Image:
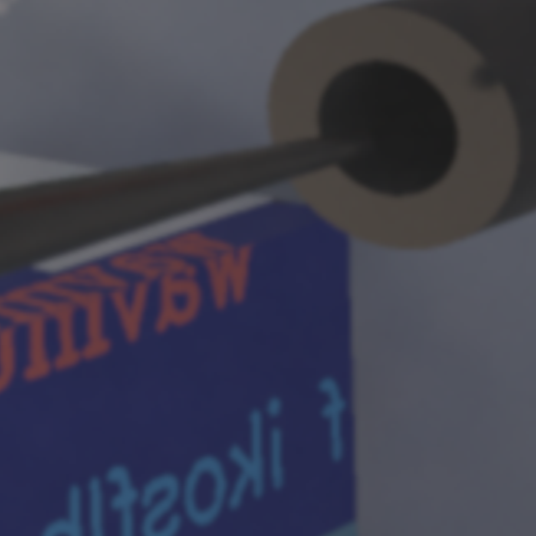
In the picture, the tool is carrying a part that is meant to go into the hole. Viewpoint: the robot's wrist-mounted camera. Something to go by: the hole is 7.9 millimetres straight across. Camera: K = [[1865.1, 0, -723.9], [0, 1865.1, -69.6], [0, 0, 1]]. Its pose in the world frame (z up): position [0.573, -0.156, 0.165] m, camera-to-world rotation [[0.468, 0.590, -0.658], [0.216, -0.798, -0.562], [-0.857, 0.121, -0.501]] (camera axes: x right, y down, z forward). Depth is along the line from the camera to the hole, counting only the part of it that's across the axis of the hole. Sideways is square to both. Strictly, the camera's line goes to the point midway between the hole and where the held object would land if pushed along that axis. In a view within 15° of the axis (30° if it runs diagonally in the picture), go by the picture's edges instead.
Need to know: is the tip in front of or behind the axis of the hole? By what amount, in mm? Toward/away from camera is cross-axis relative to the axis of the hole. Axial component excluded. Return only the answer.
0 mm
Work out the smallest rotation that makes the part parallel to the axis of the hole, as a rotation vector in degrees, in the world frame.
[-9, 9, 0]
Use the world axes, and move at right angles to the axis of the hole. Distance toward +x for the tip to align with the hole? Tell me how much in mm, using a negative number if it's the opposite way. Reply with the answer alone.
-1
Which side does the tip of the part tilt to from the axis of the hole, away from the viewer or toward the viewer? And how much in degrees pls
toward, 12°
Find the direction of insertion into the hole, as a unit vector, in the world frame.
[0.00, 0.00, -1.00]
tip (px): (364, 142)
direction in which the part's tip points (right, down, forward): [0.94, -0.15, 0.30]
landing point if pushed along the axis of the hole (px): (396, 132)
